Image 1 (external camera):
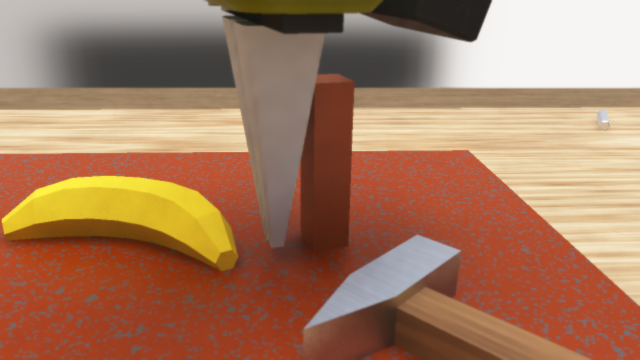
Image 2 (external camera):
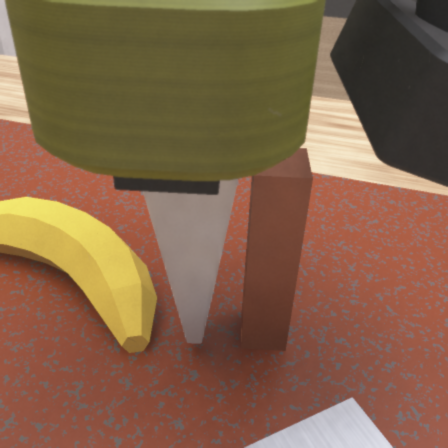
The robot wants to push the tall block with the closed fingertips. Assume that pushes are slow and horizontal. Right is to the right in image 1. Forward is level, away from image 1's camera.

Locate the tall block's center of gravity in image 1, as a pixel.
(325, 163)

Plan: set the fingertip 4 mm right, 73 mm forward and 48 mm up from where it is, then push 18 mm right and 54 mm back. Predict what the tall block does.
It starts to tip over.
